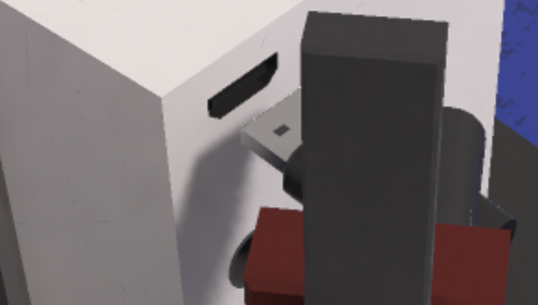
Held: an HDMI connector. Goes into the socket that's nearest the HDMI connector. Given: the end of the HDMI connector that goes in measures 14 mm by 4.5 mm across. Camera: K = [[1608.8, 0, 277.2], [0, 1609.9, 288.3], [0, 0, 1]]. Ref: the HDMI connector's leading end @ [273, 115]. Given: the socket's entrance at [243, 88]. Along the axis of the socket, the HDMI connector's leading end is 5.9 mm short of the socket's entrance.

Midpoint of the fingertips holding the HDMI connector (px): [408, 189]
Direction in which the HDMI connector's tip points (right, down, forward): [-0.72, -0.56, 0.40]
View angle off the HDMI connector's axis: 63°
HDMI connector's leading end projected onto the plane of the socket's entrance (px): [243, 97]
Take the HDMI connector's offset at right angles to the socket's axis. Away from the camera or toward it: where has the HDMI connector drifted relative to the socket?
Away from it
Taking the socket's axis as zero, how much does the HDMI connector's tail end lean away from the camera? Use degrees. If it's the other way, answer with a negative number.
5
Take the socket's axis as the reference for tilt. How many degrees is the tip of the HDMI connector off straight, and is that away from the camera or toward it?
5°, toward the camera
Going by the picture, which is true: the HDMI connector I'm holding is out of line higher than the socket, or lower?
lower
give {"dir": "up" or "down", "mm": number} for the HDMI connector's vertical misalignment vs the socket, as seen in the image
{"dir": "down", "mm": 1.1}
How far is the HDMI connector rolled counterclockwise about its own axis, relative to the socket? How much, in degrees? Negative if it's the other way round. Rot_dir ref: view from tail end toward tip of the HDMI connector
-1
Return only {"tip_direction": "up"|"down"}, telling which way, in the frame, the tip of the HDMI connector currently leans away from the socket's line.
{"tip_direction": "up"}
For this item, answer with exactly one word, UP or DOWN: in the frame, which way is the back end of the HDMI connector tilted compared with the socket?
DOWN
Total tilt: 7°
